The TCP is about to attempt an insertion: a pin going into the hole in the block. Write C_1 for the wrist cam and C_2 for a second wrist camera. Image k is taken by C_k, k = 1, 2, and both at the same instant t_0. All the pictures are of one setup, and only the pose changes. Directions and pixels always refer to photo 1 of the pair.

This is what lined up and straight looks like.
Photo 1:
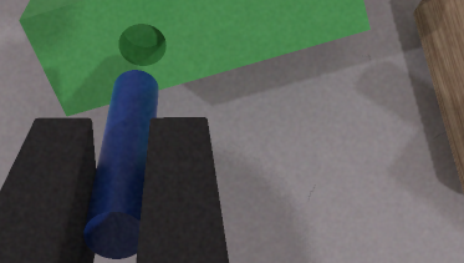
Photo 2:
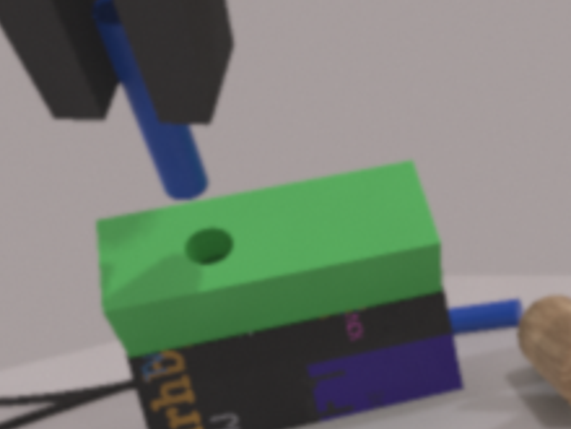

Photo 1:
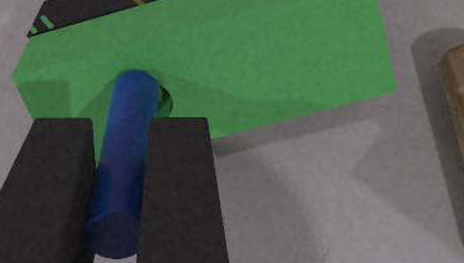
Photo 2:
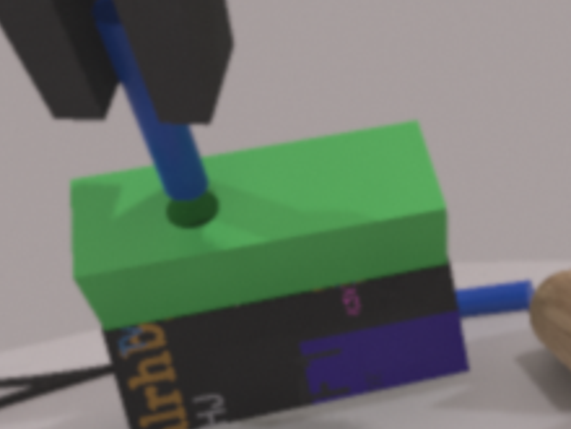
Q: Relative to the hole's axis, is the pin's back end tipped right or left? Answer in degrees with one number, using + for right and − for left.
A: 0
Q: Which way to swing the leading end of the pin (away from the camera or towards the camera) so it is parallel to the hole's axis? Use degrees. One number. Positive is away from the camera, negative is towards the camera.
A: 0
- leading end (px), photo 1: [136, 89]
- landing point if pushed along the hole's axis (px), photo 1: [136, 84]
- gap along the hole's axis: 0.2 cm
